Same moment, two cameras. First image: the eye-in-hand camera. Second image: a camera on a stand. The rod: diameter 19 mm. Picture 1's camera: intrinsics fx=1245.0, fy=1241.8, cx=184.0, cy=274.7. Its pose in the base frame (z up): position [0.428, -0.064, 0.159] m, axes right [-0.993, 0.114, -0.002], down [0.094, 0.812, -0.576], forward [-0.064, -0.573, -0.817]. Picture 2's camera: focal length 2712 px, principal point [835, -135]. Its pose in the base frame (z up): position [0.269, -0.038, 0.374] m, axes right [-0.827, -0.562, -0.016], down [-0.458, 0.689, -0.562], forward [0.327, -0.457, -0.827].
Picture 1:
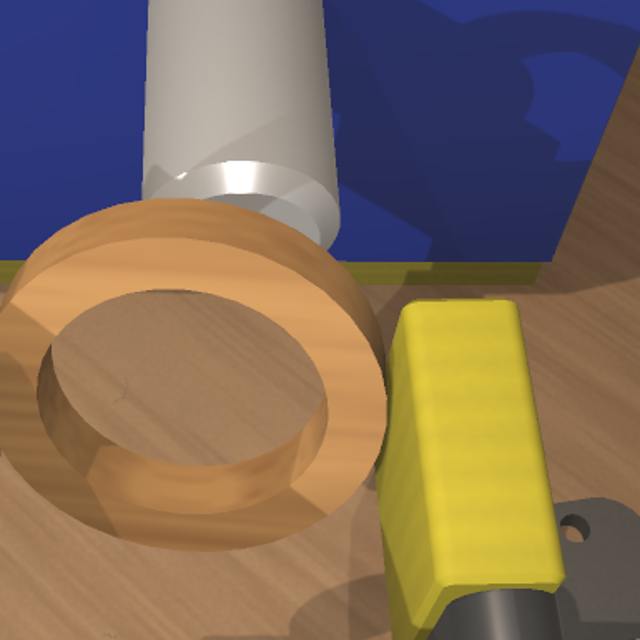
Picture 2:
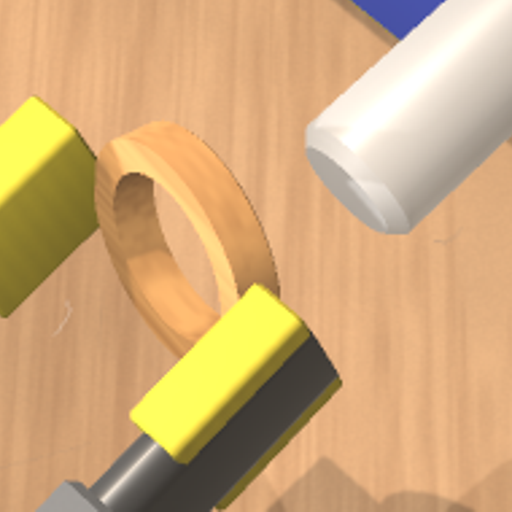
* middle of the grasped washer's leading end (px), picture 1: [188, 362]
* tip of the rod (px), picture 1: [240, 242]
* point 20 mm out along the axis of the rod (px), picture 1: [245, 430]
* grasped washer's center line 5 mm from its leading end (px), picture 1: [182, 402]
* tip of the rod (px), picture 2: [346, 190]
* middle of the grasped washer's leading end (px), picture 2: [206, 237]
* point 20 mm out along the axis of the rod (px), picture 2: [229, 299]
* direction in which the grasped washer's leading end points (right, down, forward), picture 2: [0.70, -0.34, 0.63]
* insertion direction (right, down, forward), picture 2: [0.66, -0.63, 0.41]
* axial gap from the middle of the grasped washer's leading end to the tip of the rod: 17.6 mm
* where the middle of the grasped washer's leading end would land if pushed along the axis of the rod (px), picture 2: [310, 142]
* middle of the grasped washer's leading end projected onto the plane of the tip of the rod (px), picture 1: [189, 195]

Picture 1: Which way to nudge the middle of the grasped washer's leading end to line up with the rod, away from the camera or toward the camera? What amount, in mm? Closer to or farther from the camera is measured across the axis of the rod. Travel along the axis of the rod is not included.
away, 7.2 mm

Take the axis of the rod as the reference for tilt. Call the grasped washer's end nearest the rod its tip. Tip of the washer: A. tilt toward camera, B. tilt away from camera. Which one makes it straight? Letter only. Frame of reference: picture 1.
A

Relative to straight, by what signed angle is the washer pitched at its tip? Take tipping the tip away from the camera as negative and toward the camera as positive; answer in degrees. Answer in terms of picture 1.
-20.5°

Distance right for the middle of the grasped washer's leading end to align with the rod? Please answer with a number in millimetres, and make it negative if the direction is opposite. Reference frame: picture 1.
+4.7

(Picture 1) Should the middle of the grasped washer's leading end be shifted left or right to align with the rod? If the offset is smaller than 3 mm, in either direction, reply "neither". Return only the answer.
right
